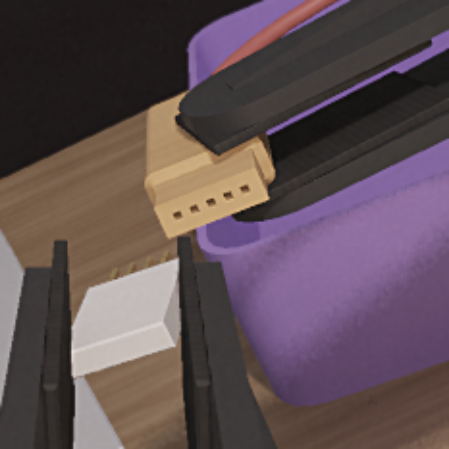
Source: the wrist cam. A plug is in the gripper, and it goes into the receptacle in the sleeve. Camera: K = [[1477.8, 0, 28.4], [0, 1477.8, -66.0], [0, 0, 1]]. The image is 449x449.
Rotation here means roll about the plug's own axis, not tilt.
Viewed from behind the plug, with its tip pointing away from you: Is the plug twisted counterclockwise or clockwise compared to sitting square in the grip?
counterclockwise
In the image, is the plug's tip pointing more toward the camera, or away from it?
away
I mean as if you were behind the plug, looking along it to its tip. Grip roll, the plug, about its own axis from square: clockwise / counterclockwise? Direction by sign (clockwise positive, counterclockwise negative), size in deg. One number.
-23
